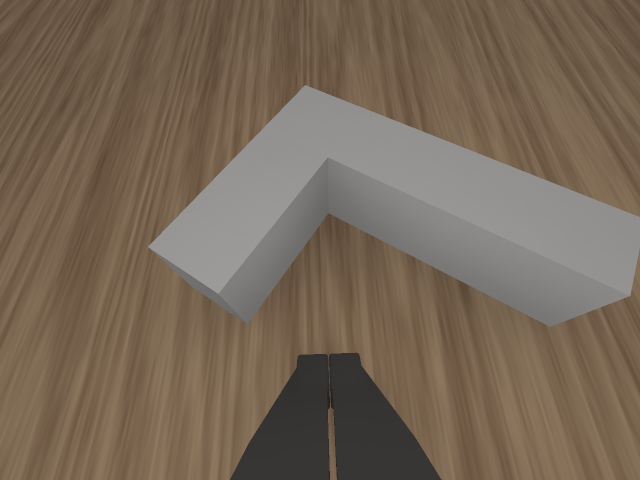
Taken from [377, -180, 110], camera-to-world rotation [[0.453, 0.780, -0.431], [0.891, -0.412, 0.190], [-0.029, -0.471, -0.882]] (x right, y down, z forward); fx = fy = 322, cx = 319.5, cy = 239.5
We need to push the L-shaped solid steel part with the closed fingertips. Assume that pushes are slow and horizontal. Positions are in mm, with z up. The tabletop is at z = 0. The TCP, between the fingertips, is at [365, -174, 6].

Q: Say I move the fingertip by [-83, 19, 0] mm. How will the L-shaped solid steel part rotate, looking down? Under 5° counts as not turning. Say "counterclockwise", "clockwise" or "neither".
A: clockwise

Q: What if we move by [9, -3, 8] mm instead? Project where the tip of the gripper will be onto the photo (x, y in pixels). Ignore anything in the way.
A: [335, 393]
